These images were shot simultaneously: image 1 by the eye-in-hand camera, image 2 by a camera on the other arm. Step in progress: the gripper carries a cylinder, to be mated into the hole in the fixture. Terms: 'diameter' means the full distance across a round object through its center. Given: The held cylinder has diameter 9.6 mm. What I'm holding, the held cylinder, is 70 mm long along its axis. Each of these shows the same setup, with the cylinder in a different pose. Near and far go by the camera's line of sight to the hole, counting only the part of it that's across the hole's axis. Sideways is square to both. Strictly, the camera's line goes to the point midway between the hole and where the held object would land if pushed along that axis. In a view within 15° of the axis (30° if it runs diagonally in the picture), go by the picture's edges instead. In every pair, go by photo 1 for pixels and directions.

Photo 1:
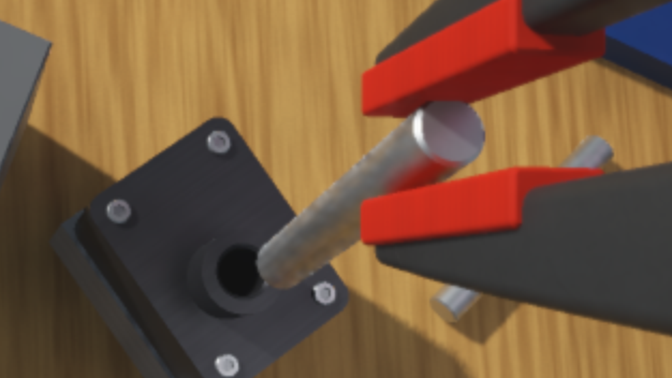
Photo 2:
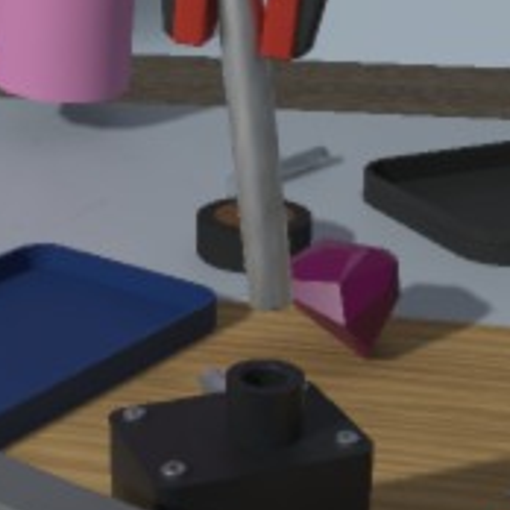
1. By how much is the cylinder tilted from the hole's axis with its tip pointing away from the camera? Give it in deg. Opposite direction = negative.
-3
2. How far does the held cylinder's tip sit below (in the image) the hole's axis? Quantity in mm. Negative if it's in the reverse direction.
1
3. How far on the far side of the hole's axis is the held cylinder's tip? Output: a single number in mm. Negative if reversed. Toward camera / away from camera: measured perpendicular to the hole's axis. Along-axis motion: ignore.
2
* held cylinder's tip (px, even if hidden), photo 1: (280, 264)
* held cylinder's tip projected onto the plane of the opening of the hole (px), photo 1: (256, 274)
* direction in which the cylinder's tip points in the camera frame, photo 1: [-0.17, 0.23, 0.96]
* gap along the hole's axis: 16 mm

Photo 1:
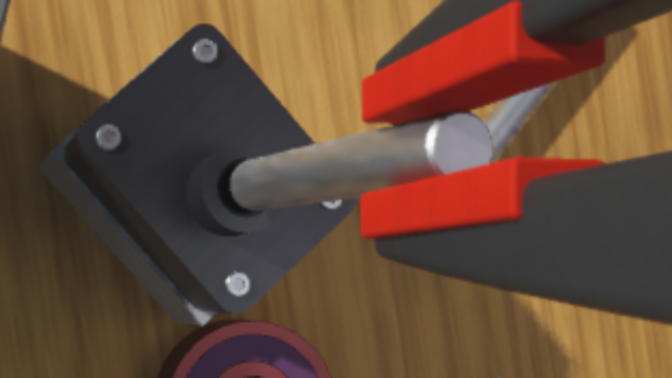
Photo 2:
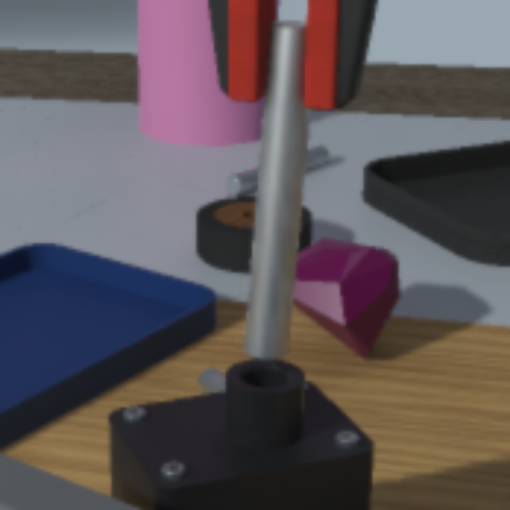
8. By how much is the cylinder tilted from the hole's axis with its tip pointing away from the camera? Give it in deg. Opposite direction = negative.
-5
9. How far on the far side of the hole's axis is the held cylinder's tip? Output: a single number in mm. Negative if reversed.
0
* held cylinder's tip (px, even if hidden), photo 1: (253, 185)
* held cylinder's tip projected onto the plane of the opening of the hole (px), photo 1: (245, 187)
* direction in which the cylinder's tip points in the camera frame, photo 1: [-0.27, -0.01, 0.96]
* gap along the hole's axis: 5 mm

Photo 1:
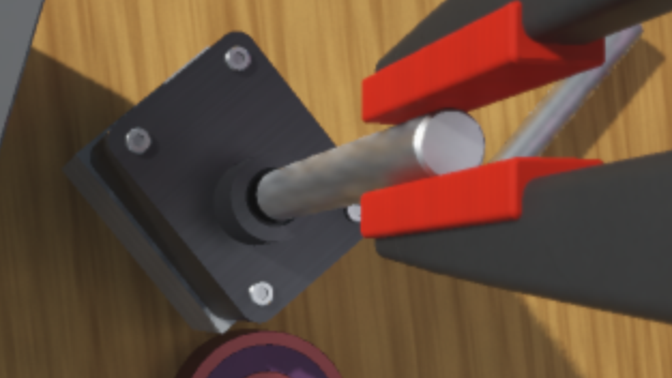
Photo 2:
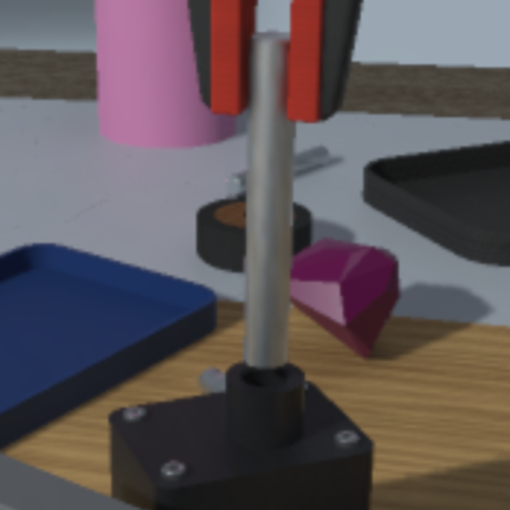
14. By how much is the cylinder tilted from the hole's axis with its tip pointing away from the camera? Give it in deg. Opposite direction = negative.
0
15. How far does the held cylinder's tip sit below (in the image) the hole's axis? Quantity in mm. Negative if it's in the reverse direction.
0
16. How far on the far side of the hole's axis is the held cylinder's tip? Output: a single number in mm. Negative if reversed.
0
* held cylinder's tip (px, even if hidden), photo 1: (280, 195)
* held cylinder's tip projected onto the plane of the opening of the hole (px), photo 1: (274, 196)
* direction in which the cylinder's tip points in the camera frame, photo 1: [-0.17, 0.02, 0.99]
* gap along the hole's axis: 4 mm

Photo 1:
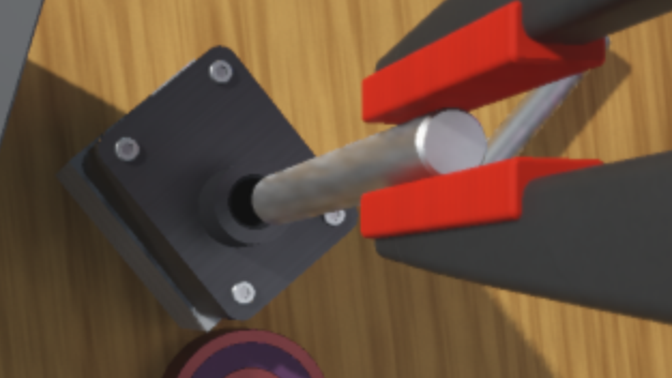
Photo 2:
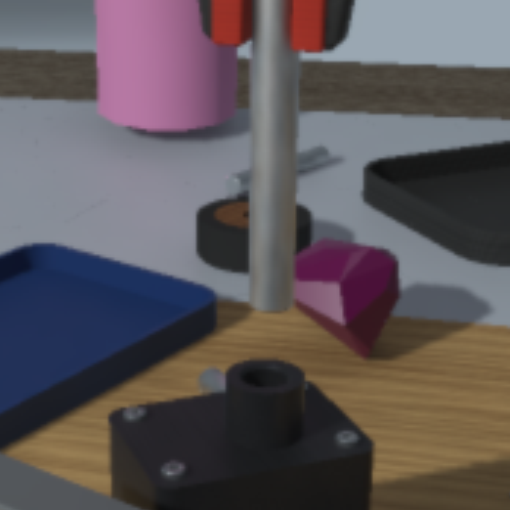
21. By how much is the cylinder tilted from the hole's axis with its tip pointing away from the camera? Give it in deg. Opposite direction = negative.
-1
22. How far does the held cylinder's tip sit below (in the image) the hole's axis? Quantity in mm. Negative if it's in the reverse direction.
1
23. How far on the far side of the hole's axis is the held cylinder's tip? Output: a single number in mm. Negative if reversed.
-1
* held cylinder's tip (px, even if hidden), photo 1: (275, 200)
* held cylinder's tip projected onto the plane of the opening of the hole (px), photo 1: (249, 207)
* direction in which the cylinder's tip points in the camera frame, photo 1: [-0.19, 0.03, 0.98]
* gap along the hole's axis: 17 mm
